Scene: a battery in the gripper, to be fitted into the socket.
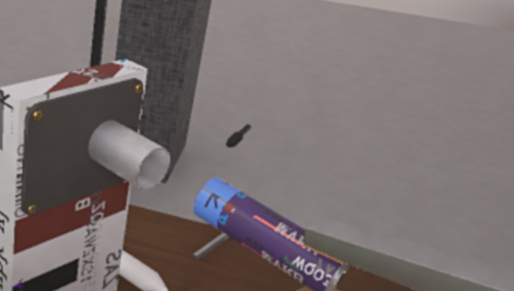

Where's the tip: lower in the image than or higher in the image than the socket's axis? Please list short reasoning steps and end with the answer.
Tip at [206, 196], socket at [153, 169]
Gap along the axis ≈ 32.7 mm
Pushed straight in, it lands at [158, 167]
Its miss has a component of 4.0 px toward the top of the picture
Scale that way ≈ 1.96 px/mm
Offset = 4.0 / 1.96 = 2.0 mm
=> Higher
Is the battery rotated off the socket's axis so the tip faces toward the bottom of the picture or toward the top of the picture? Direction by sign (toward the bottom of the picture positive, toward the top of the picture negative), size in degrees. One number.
-1
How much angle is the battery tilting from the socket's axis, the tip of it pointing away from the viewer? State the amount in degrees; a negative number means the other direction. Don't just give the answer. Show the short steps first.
Tip at [206, 196]
50 mm back along its center line: [297, 252]
If it were straight, that would be at [294, 247]
The difference has a component of 6.0 px away from the viewer
At about 0.9 px/mm, that's 6.0 / 0.9 = 6.7 mm
Its back end leans asin(6.7 / 50) = 8° that way, so its tip points toward the viewer
=> -8
